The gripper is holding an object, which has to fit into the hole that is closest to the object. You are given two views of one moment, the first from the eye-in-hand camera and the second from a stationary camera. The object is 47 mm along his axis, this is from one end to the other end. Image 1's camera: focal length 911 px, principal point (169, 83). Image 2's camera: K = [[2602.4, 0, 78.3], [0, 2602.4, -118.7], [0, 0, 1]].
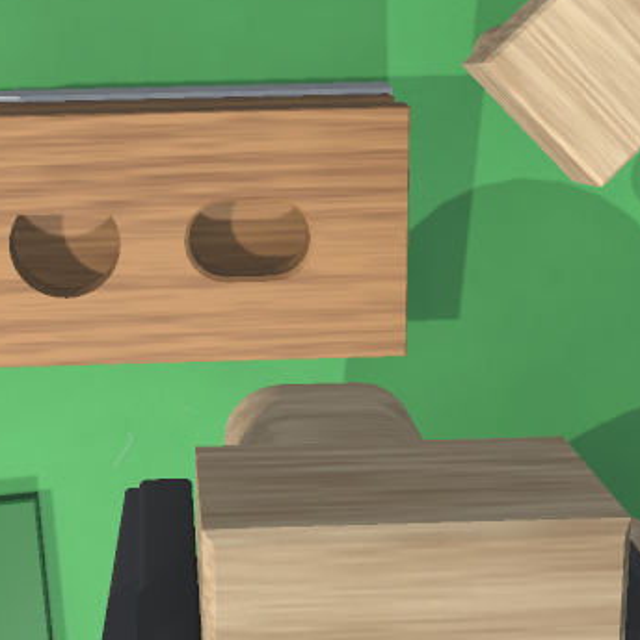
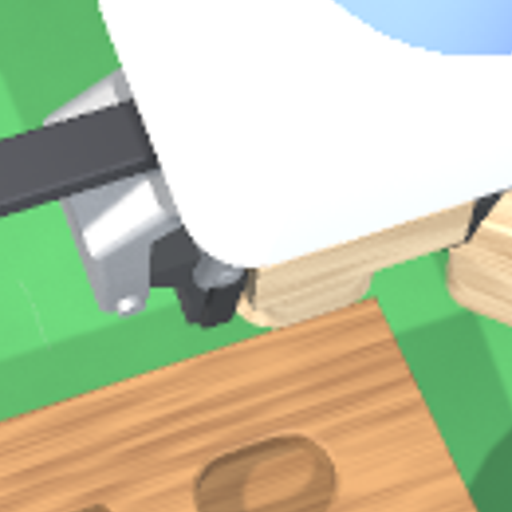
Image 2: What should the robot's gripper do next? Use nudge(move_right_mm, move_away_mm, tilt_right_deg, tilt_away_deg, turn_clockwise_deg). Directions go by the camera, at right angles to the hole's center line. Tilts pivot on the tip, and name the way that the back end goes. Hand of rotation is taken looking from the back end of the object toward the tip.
nudge(0.0, 0.0, 0, 0, 0)
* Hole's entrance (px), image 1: (250, 240)
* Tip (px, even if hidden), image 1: (317, 434)
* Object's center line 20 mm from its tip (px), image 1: (348, 525)
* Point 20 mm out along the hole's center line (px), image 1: (260, 269)
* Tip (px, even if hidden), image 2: (299, 279)
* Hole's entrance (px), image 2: (267, 483)
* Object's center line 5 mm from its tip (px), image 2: (301, 265)
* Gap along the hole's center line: 85.8 mm
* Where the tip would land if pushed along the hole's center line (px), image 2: (267, 483)
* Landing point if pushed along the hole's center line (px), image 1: (250, 240)
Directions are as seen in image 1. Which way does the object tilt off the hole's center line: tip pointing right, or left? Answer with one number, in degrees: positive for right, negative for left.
0
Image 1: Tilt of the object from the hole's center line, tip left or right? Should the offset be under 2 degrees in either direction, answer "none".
none
